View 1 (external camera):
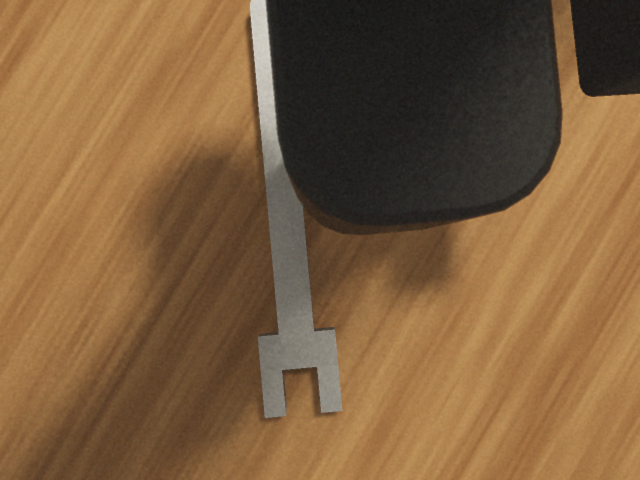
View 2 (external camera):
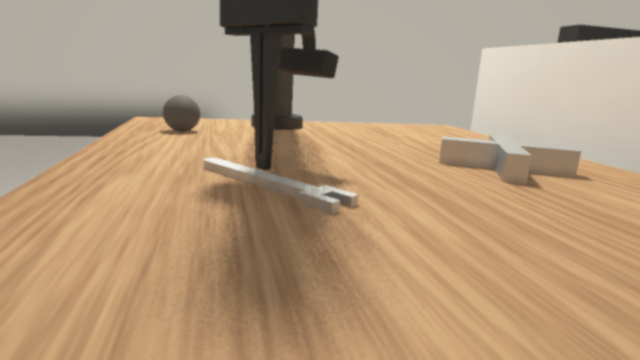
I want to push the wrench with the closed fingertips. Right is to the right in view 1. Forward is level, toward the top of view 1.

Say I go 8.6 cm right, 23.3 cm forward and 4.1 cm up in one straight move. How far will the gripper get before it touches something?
All the way
